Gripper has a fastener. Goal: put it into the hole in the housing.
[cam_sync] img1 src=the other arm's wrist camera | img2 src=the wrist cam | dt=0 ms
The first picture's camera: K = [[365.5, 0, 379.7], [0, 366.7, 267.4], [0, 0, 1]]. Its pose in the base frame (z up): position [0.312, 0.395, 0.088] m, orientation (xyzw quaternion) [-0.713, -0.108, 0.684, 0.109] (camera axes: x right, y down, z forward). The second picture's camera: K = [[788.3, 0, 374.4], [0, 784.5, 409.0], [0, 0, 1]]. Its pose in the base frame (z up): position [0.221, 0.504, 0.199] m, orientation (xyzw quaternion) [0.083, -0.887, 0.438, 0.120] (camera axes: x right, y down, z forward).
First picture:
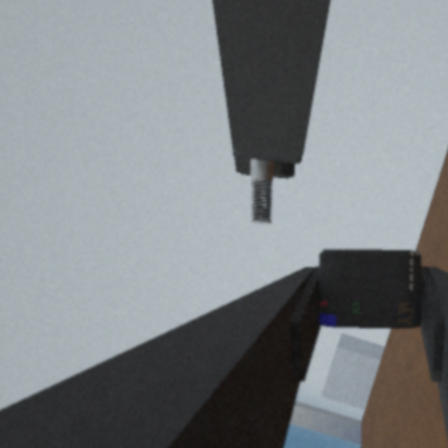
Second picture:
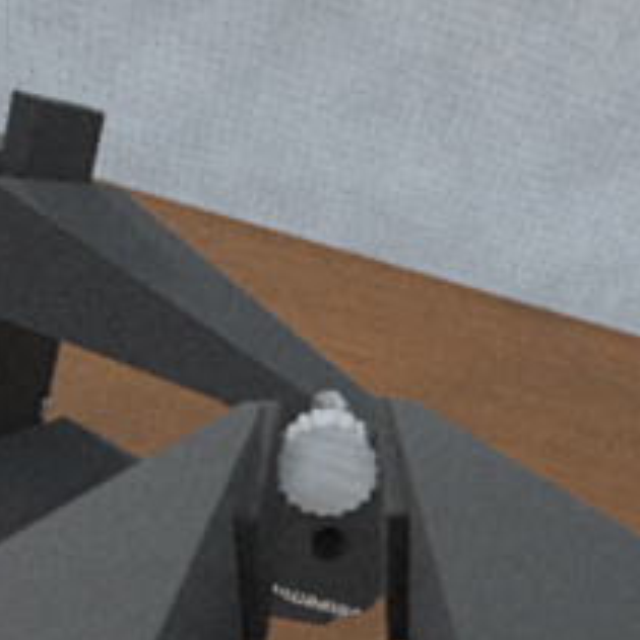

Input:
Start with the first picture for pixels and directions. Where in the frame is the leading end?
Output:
(261, 223)

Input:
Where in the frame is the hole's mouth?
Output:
(371, 250)

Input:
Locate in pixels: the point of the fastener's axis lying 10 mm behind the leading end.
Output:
(262, 186)

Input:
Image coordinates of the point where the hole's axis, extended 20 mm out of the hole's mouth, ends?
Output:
(372, 183)

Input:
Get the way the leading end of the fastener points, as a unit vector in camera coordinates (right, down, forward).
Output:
[-0.01, 1.00, 0.00]

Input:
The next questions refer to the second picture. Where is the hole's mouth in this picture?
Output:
(327, 547)

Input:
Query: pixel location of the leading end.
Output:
(329, 406)

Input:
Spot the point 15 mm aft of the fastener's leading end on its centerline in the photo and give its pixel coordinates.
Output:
(328, 441)

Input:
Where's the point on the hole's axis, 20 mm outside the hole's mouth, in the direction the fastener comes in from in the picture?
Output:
(326, 609)

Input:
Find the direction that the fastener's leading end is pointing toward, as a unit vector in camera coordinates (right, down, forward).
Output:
[-0.04, -0.36, 0.93]

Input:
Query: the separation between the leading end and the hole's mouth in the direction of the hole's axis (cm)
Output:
0.66

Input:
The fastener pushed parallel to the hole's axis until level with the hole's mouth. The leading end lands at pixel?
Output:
(329, 393)

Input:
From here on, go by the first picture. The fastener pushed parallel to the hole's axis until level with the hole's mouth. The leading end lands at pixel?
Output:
(261, 247)

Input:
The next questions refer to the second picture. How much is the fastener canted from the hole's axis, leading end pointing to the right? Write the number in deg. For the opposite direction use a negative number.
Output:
0.0

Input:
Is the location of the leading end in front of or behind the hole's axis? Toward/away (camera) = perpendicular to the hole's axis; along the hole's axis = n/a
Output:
In front

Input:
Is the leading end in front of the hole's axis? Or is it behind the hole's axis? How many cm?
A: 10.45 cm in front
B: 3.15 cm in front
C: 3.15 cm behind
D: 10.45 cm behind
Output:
B
